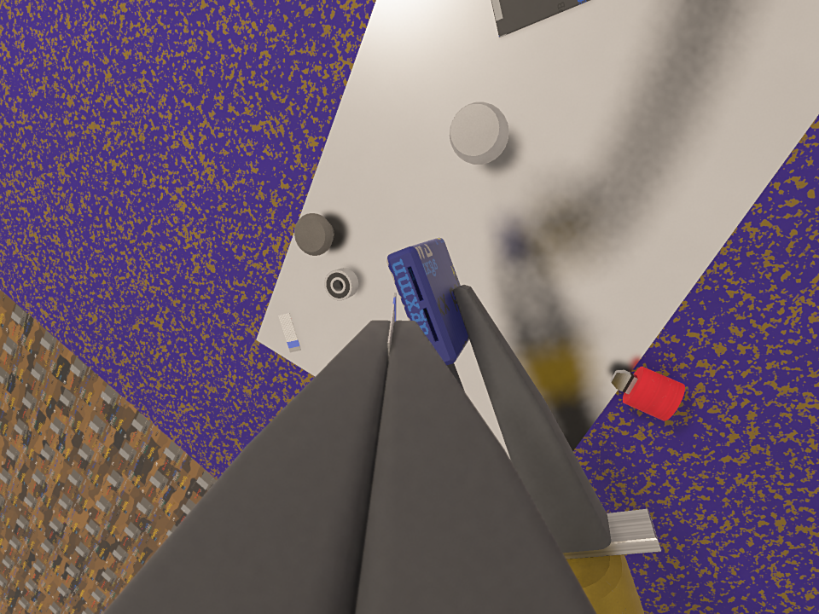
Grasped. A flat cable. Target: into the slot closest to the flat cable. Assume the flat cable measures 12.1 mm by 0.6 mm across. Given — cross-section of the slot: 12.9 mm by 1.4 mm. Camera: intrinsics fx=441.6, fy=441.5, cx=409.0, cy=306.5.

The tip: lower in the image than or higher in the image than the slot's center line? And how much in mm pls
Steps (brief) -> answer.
Tip at x=395, y=311, slot at x=415, y=284
Gap along the axis ≈ 25.9 mm
Pushed straight in, it lands at x=419, y=294
Its miss has a component of 10.2 px down in the image
Scale that way ≈ 2.71 px/mm
Offset = 10.2 / 2.71 = 3.8 mm
Final answer: 3.8 mm lower
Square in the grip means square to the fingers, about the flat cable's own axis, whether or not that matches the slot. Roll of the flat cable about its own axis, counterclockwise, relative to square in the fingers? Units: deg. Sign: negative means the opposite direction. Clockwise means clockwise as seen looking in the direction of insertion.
0
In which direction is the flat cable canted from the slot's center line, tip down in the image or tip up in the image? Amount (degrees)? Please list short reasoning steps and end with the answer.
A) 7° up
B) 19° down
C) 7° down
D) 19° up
Tip at x=395, y=311
10 mm back along its center line: x=393, y=323
If it were straight, that would be at x=383, y=319
The difference has a component of 4.4 px down in the image
At about 3.37 px/mm, that's 4.4 / 3.37 = 1.3 mm
Its back end leans asin(1.3 / 10) = 7° that way, so its tip points up in the image
Final answer: A
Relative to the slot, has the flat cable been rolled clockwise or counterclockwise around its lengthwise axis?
Clockwise
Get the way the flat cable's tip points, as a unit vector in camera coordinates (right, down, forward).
[0.01, -0.36, 0.93]
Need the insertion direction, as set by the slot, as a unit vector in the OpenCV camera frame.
[0.31, -0.22, 0.92]
